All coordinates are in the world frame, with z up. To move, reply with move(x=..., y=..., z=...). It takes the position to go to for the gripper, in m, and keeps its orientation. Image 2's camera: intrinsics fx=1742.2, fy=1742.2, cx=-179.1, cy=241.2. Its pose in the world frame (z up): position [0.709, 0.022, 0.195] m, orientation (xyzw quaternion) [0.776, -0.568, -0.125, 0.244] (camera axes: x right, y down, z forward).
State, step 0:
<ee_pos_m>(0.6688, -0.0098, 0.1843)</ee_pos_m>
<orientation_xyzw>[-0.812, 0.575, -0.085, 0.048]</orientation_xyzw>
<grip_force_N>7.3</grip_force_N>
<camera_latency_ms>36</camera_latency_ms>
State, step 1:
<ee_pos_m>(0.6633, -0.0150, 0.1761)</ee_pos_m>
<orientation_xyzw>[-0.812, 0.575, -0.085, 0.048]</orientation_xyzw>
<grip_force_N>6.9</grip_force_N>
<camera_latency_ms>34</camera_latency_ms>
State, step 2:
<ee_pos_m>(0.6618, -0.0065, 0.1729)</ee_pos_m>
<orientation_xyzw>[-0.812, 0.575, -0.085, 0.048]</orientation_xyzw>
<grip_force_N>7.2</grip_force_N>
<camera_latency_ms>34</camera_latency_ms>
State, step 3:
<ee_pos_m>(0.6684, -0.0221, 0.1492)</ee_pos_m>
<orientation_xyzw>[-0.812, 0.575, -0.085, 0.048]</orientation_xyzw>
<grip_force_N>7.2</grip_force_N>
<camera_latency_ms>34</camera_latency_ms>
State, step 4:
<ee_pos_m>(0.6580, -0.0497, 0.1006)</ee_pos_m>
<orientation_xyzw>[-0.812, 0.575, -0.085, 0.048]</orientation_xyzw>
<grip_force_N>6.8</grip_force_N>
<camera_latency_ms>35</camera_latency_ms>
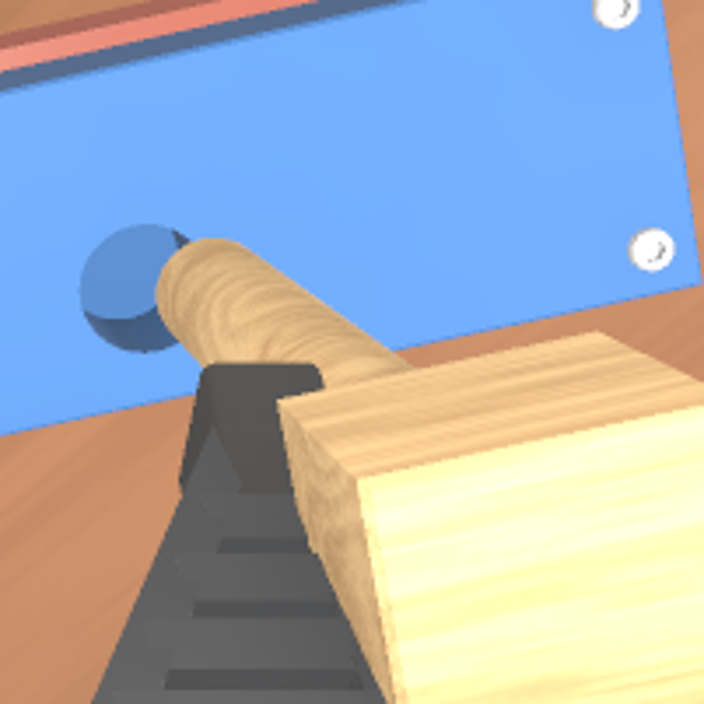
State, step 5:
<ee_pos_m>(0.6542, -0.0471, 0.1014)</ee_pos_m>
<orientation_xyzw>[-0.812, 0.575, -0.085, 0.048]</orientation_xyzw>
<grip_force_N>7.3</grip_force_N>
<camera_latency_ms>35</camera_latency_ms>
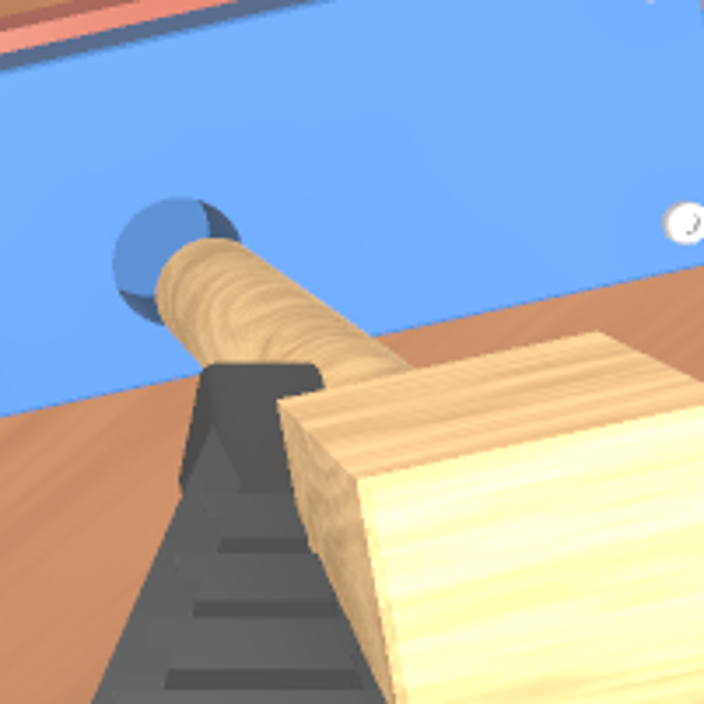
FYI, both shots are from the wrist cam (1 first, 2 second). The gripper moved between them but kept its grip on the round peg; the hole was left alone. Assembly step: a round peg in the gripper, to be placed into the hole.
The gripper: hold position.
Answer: move(x=0.6542, y=-0.0471, z=0.1014)
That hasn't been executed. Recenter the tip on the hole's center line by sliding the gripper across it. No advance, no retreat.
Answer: move(x=0.6542, y=-0.0471, z=0.1014)
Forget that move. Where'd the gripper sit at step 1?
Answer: (0.6633, -0.0150, 0.1761)
